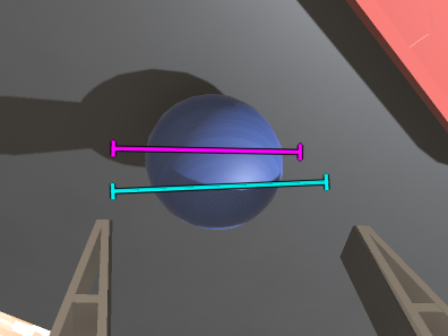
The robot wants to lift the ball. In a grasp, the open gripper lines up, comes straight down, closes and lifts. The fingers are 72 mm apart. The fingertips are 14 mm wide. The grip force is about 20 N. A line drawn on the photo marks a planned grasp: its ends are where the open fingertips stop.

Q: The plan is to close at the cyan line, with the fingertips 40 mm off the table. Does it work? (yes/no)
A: yes
